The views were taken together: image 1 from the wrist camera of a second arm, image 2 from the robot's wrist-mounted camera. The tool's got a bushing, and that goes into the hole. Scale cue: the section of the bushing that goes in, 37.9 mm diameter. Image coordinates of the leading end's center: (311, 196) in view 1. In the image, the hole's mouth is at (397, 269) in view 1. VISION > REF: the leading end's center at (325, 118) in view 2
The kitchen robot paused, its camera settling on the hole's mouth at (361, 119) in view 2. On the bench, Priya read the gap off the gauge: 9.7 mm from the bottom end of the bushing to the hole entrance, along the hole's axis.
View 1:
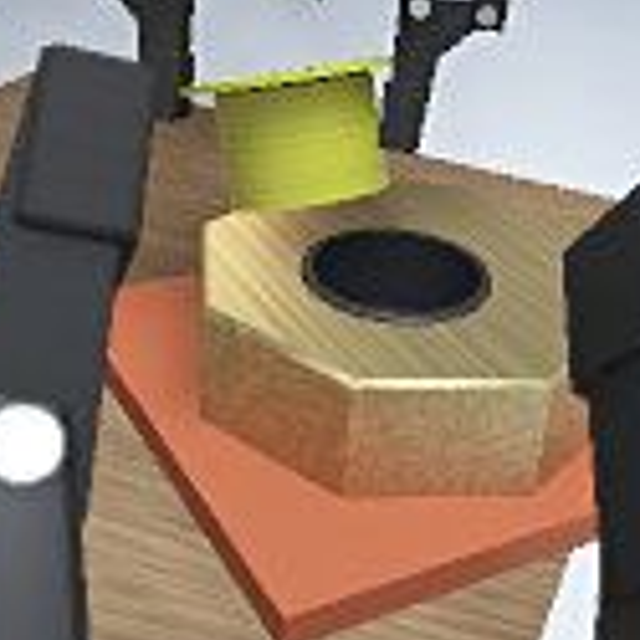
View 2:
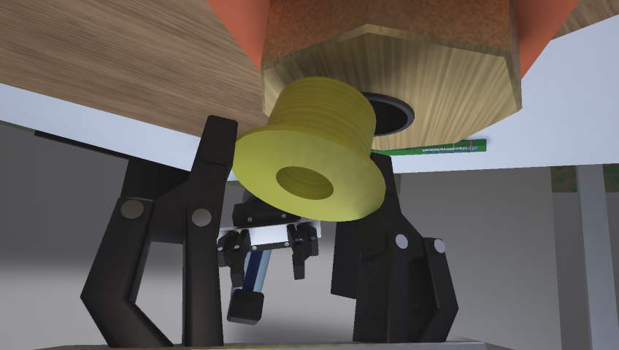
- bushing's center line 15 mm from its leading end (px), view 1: (300, 134)
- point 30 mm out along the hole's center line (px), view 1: (409, 150)
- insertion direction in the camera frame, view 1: [-0.10, 0.88, 0.46]
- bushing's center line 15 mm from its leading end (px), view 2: (315, 148)
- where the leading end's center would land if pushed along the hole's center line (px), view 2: (327, 94)
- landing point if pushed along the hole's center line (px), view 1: (308, 232)
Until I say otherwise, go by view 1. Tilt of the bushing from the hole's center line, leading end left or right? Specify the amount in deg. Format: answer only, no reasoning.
14° right
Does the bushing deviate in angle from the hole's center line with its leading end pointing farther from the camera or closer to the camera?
closer
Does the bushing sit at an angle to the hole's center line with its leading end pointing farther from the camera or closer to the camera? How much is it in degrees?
17° closer
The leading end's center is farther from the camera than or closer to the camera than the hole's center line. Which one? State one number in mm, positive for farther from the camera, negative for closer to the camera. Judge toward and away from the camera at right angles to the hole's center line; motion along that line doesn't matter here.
16
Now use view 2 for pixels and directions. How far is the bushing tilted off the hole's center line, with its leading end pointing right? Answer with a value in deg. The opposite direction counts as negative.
7
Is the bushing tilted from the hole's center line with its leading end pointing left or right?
right
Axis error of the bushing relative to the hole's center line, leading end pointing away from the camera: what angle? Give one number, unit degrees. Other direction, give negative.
21
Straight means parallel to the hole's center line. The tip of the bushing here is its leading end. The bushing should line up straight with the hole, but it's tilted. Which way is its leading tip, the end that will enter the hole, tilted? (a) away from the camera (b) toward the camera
a
